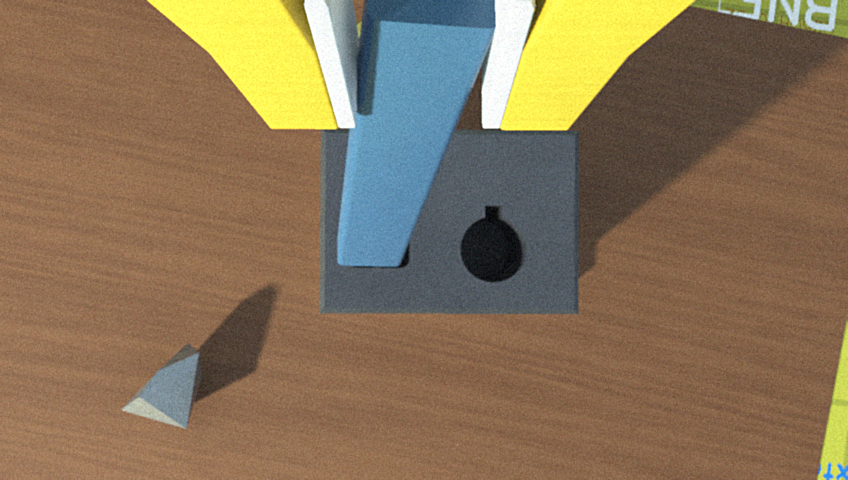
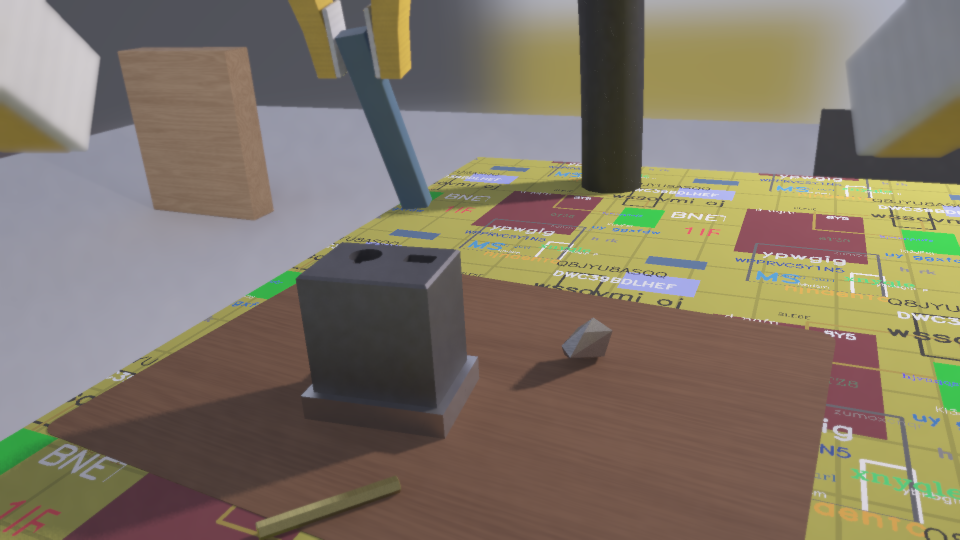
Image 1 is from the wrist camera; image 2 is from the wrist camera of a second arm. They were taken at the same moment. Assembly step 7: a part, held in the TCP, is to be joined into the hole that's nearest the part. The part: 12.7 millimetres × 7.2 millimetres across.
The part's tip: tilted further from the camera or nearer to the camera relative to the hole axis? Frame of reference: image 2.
further

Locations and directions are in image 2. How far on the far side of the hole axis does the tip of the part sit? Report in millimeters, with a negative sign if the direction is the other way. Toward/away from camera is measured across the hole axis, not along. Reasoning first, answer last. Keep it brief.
Tip at [417, 203], hole at [420, 258]
Gap along the axis ≈ 26.2 mm
Pushed straight in, it lands at [421, 258]
Its miss has a component of 0.3 px nearer to the camera
Scale that way ≈ 0.8 px/mm
Offset = 0.3 / 0.8 = 0.4 mm
Answer: -0.4
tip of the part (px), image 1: [369, 248]
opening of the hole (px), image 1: [379, 248]
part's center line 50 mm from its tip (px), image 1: [398, 134]
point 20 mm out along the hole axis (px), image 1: [375, 249]
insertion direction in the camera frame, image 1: [-0.02, 0.01, 1.00]
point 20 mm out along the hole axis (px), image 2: [416, 217]
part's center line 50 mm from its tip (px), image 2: [378, 102]
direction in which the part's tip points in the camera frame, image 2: [0.26, 0.76, 0.60]
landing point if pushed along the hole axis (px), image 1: [375, 248]

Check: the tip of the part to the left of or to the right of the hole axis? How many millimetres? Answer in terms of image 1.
left, 0.9 mm

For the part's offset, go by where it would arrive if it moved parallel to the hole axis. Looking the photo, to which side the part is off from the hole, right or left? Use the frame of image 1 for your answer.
Left

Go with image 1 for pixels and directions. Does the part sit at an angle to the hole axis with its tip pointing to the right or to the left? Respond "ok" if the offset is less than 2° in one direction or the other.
left
